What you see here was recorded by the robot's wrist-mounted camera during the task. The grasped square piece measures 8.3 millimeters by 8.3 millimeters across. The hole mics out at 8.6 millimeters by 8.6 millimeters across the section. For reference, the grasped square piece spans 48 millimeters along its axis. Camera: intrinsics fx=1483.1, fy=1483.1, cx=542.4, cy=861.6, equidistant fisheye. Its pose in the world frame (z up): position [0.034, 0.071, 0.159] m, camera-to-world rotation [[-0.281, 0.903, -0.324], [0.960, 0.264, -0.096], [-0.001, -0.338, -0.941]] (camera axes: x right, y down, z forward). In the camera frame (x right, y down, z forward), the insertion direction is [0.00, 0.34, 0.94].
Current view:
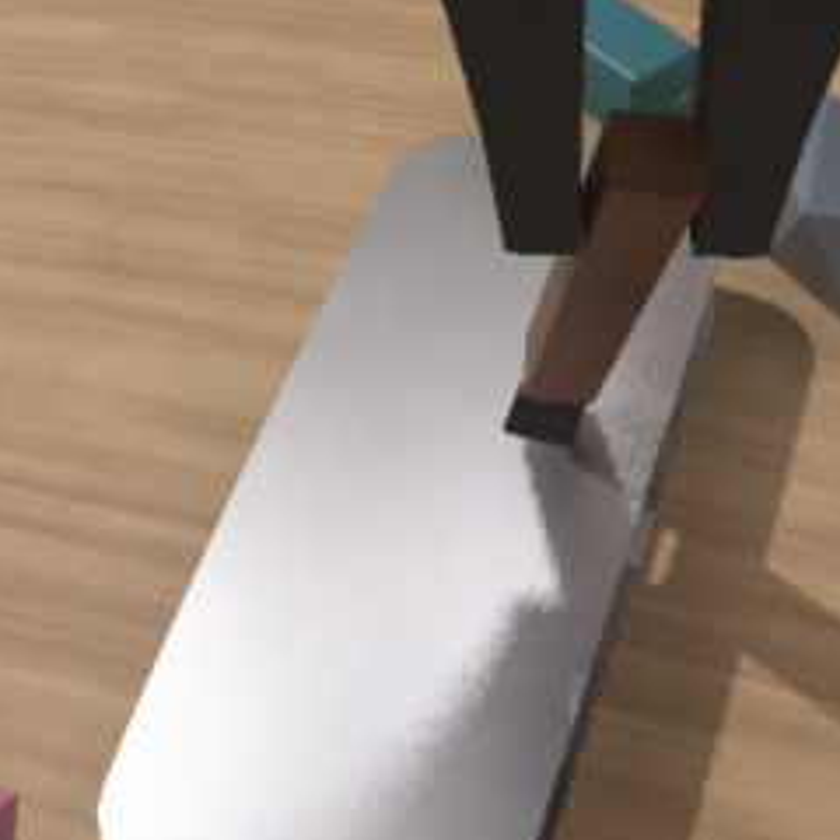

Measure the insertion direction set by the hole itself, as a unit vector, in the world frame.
[0.00, 0.00, -1.00]
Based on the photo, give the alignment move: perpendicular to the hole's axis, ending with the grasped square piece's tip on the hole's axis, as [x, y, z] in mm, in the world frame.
[0.8, -1.4, 0.0]
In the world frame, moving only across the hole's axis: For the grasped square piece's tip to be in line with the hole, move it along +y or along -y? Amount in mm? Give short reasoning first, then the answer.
Move right ≈ -1.6 mm, along [-0.27, 0.96, 0.00]
Move farther from the camera ≈ -0.4 mm, along [-0.96, -0.27, 0.00]
y: -1.6 × 0.96 + -0.4 × -0.27 = -1.4 mm
=> 1.4 mm -y
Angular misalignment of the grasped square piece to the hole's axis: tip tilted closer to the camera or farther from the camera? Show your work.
Tip at [560, 368]
30 mm back along its center line: [613, 247]
If it were straight, that would be at [562, 180]
The difference has a component of 56.6 px closer to the camera
At about 7.21 px/mm, that's 56.6 / 7.21 = 7.9 mm
Its back end leans asin(7.9 / 30) = 15° that way, so its tip points farther from the camera
=> farther
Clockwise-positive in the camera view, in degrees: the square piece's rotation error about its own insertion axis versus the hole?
-16°
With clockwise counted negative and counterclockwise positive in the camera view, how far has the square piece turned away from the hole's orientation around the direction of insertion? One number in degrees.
+16°
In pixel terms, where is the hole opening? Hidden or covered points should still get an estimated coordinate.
[546, 412]
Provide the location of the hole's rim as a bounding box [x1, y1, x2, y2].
[500, 377, 591, 449]
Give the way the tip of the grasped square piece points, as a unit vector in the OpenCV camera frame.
[-0.16, 0.07, 0.98]
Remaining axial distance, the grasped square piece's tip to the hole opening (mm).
7.8 mm
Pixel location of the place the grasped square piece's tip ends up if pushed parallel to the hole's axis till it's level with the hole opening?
[559, 409]
